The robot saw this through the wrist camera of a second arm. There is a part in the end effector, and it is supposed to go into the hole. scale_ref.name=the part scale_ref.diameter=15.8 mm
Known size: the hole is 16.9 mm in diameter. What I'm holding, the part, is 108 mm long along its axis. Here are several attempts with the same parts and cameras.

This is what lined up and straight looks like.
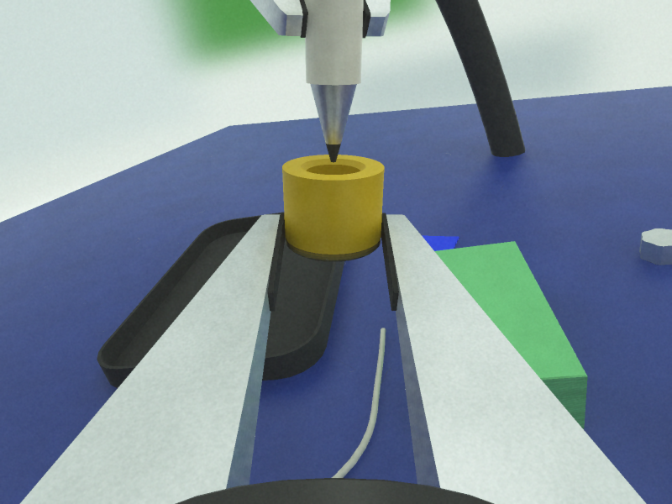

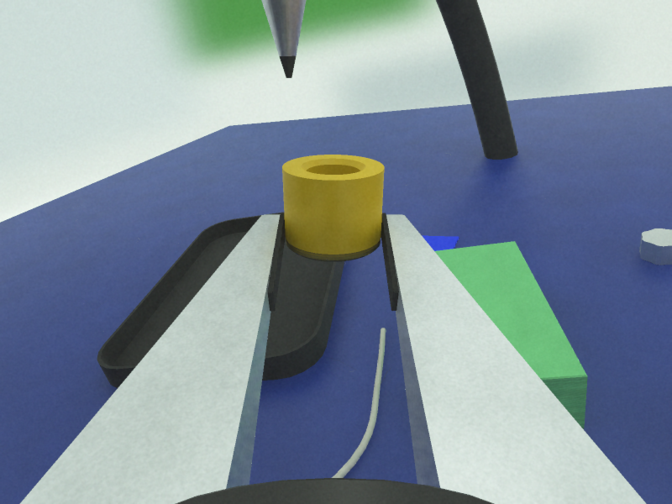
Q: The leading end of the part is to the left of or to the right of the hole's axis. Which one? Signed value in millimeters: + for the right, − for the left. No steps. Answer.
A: -12.6
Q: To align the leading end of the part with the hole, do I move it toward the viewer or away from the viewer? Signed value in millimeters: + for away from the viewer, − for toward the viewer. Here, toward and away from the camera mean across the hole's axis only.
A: 0.8
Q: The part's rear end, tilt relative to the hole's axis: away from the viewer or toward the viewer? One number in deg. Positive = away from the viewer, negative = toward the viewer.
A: 0
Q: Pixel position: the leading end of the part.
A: (289, 78)
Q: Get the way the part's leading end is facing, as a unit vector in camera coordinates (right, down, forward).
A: [0.03, 0.91, 0.42]

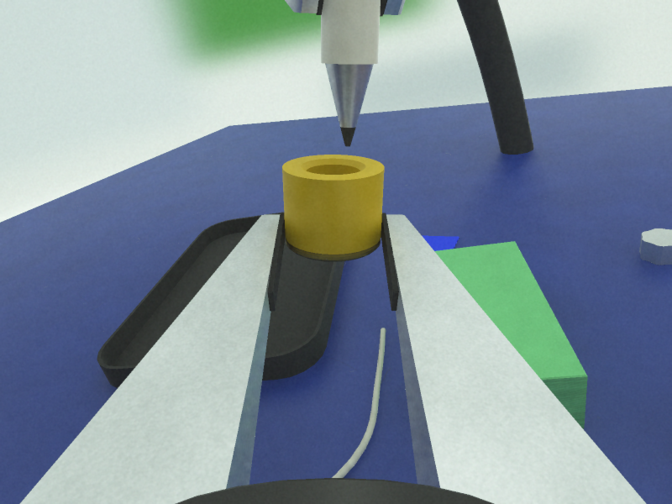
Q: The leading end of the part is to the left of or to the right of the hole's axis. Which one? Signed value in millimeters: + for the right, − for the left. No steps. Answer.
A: 4.3
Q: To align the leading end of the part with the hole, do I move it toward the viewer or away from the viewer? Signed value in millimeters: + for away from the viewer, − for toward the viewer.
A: 2.0
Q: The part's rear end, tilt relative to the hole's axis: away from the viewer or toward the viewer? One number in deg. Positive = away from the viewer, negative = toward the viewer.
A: 1
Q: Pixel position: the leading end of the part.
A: (347, 146)
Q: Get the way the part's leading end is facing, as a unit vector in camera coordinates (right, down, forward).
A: [-0.01, 0.91, 0.41]
